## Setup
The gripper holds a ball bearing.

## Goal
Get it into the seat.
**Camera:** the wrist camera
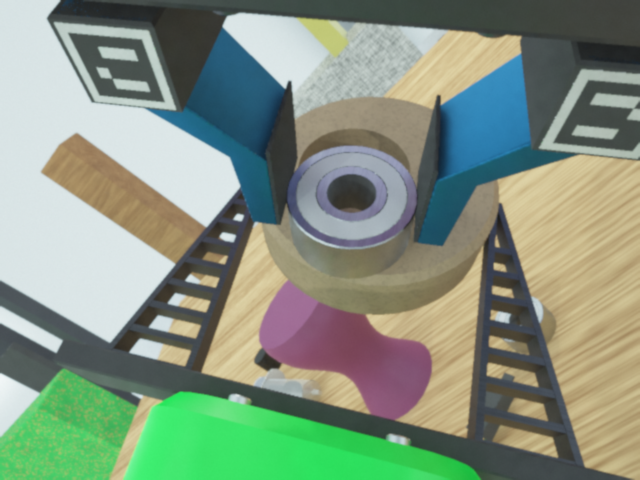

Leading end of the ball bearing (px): [350, 226]
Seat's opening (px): [354, 168]
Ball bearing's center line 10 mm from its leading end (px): [351, 203]
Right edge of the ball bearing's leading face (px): [410, 229]
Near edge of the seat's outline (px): [351, 213]
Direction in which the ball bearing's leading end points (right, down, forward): [0.03, 0.55, 0.84]
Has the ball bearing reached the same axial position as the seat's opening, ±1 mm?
Yes
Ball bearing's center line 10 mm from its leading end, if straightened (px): [351, 203]
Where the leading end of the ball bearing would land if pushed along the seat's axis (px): [350, 226]
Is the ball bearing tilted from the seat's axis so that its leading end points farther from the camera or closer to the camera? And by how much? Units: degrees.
0 degrees
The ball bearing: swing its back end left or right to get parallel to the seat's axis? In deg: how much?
1 degree right
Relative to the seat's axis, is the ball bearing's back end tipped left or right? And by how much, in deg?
1 degree left
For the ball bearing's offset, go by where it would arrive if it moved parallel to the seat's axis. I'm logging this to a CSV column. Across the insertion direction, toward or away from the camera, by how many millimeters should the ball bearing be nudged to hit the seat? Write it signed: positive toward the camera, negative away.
-21.0
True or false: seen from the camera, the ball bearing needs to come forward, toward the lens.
False
